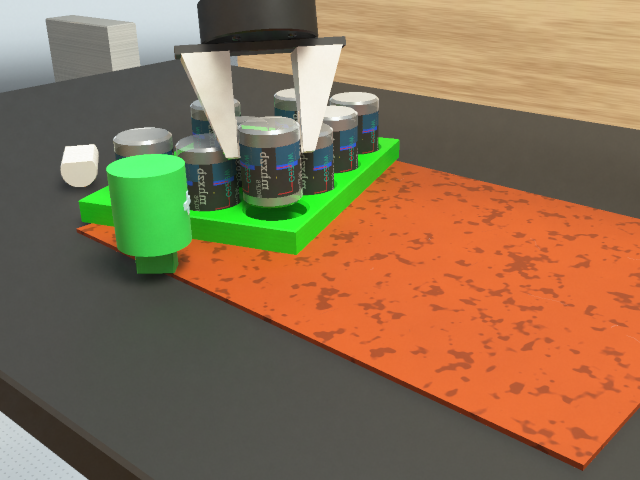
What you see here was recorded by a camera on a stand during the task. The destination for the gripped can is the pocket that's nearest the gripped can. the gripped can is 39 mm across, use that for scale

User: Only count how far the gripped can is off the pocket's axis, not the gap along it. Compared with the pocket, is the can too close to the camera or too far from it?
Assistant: Too far
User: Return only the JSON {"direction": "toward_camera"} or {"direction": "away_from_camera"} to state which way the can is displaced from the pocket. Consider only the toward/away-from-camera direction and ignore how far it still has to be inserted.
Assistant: {"direction": "away_from_camera"}
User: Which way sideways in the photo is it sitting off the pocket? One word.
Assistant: left
